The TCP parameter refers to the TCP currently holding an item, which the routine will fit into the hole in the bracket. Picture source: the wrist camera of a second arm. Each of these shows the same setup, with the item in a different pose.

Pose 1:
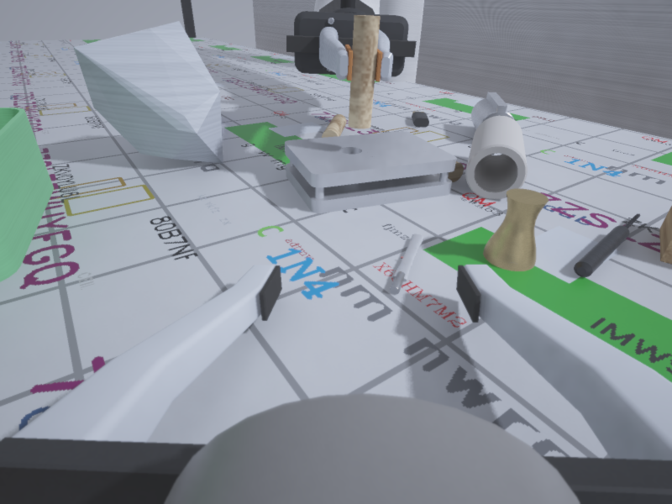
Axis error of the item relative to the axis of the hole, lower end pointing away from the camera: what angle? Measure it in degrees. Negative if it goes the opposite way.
0

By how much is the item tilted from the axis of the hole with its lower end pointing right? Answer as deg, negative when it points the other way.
-1

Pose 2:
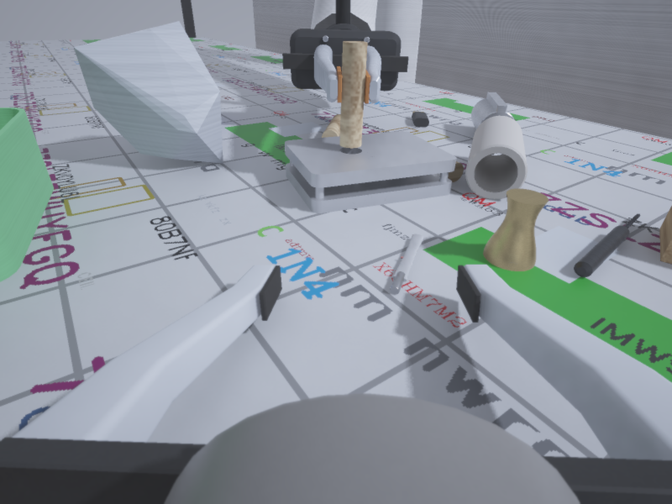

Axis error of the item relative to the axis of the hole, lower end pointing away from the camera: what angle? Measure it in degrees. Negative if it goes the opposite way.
0

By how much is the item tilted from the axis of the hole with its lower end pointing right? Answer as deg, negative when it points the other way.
0

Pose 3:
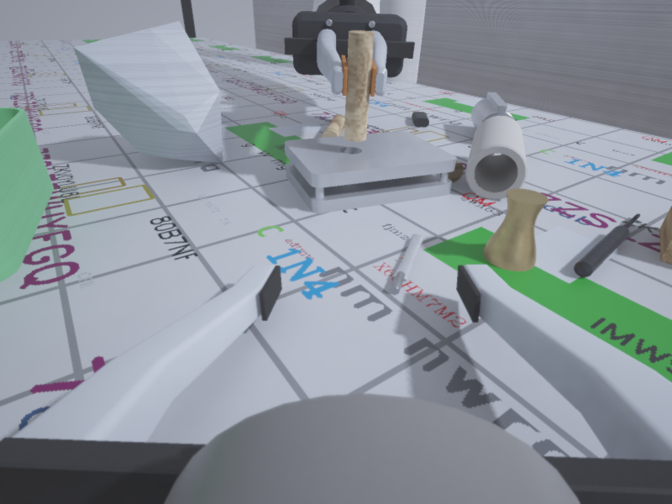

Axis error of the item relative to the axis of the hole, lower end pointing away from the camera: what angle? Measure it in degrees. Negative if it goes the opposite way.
3

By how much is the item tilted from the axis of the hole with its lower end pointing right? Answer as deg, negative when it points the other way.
-1

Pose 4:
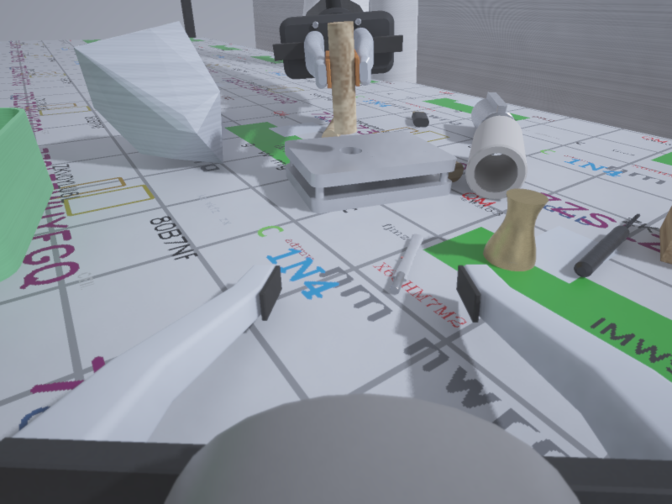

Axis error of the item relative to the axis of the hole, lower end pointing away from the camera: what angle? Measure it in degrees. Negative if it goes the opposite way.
1

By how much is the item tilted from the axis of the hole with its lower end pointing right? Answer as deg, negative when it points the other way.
5

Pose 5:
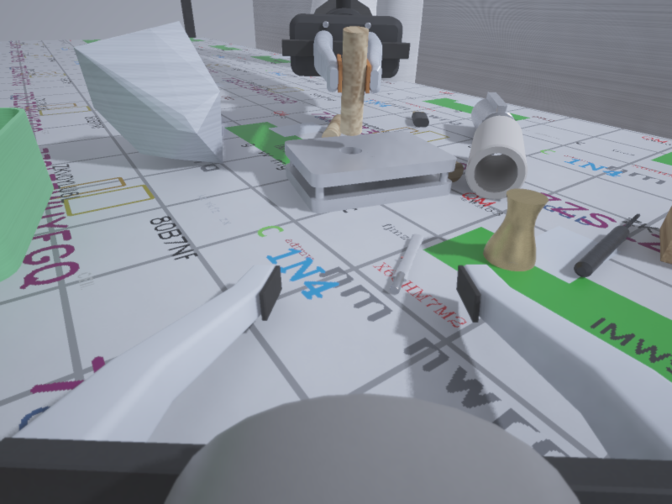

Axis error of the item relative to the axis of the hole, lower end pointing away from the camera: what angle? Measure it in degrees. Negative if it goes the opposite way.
10

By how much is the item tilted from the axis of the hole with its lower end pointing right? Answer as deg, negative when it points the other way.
0

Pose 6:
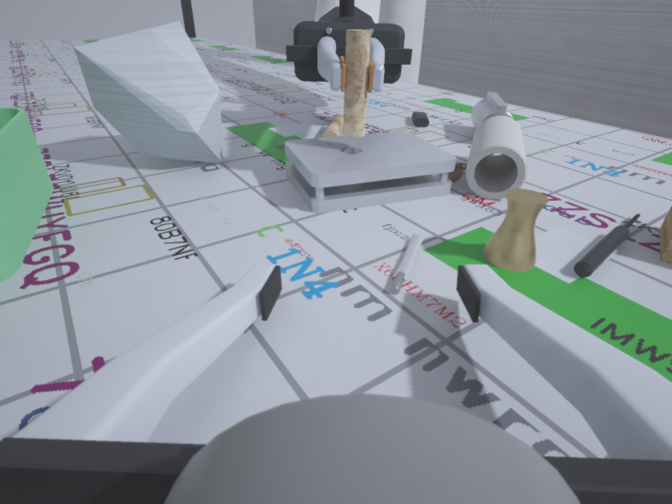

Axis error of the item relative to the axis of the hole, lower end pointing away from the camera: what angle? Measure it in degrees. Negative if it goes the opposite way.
0

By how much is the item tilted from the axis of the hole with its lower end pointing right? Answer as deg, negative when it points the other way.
0

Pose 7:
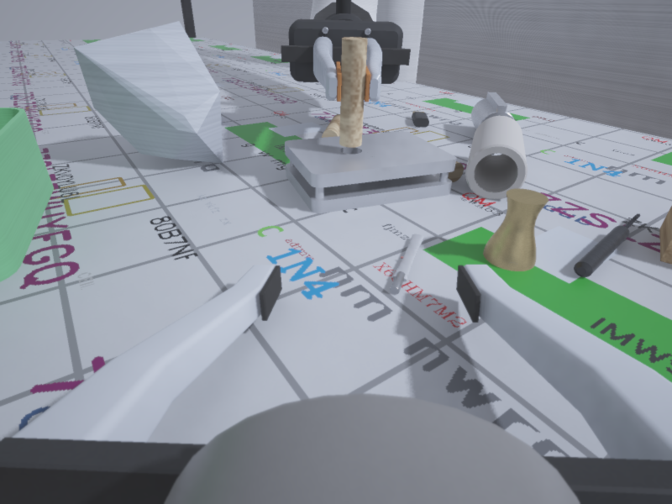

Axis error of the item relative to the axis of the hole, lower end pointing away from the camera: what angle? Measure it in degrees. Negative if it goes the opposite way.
2

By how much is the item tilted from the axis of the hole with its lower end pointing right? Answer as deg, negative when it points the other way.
0

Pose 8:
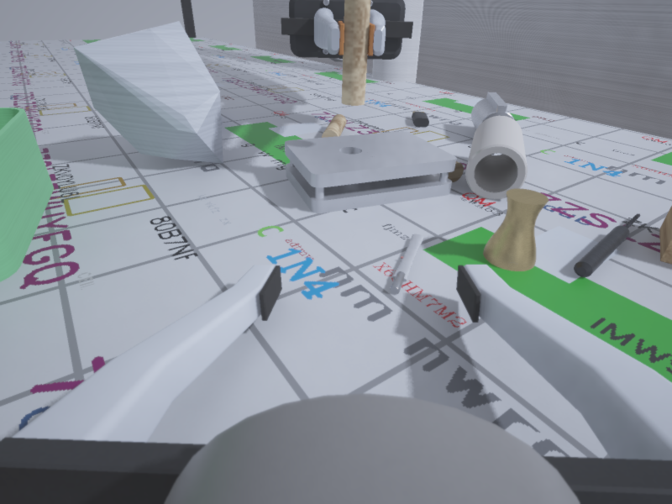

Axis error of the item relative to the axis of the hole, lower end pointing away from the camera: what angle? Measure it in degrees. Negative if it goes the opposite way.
0

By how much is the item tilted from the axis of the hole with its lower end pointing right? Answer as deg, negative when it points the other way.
0
